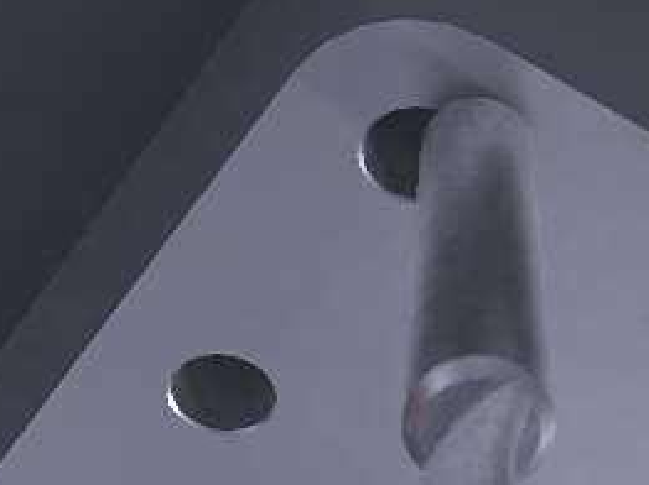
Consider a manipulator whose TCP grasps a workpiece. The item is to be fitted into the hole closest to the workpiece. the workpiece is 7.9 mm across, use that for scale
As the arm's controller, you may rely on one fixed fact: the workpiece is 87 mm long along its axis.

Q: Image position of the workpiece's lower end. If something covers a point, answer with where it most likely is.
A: (476, 145)
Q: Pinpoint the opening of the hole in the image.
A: (418, 156)
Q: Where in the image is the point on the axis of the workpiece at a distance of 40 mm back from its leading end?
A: (478, 440)
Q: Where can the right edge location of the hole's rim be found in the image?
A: (475, 161)
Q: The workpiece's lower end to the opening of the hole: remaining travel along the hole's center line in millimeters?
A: 1.0 mm
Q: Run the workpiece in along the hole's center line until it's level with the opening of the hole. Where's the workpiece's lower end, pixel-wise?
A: (477, 137)
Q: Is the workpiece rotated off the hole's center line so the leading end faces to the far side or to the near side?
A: Far side
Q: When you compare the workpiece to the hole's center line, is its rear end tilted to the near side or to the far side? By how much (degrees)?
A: Near side, 15°
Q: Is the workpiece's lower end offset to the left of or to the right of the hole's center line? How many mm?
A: Right, 4.0 mm
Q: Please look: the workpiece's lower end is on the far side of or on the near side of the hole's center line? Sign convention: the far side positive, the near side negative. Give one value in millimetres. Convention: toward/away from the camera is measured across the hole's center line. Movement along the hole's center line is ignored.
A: -2.2
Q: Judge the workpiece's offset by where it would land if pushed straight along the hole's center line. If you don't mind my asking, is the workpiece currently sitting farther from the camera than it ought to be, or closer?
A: closer
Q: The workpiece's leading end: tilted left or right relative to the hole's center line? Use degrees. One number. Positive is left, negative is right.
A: 1
